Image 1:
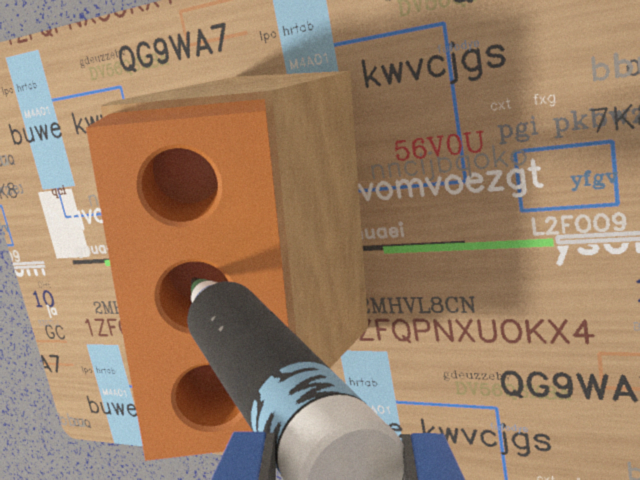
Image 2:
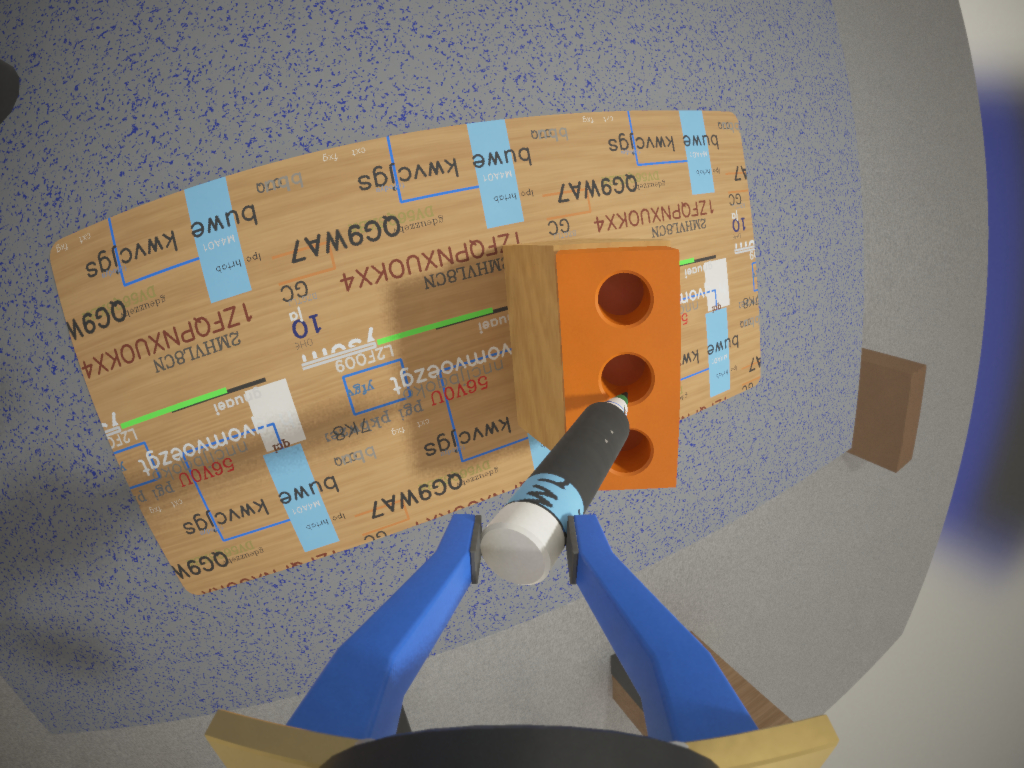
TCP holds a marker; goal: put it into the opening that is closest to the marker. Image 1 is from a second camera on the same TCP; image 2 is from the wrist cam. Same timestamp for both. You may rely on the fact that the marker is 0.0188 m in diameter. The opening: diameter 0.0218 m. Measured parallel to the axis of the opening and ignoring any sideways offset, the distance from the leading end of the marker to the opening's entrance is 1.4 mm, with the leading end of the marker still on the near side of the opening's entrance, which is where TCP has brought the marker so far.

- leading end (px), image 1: (194, 280)
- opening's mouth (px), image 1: (195, 297)
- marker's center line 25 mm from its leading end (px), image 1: (215, 306)
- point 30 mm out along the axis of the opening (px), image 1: (185, 338)
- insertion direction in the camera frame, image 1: [-0.08, -0.29, 0.96]
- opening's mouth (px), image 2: (626, 379)
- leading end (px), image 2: (625, 394)
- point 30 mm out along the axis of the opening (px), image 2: (633, 404)
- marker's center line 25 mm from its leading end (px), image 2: (610, 416)
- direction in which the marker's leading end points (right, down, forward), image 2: [0.43, -0.32, 0.85]
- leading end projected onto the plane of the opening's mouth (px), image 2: (625, 392)
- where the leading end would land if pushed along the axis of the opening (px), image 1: (194, 278)
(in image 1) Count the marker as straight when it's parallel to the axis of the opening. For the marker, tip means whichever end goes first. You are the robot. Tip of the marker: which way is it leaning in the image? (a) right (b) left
b
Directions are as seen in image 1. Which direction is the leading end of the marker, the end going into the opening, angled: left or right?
left
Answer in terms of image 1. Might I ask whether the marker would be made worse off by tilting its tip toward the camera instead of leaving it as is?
No
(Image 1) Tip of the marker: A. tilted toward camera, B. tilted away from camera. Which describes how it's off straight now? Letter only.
B
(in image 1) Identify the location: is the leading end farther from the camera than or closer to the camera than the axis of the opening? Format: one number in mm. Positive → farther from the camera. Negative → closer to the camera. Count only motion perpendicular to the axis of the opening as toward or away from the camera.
-6
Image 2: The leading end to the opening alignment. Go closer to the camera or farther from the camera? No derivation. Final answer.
closer
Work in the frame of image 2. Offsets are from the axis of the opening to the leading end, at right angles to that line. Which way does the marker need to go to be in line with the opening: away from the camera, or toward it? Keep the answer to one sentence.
It needs to go toward the camera.
